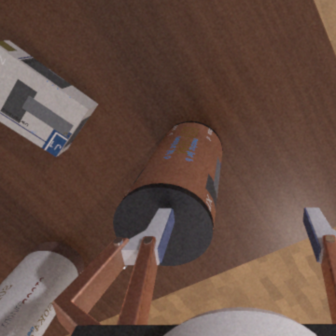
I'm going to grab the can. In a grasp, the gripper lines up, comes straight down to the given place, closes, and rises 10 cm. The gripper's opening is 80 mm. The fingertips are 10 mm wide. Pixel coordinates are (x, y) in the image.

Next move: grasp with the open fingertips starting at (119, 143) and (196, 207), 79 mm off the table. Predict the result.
A finger hits the can on the way in.
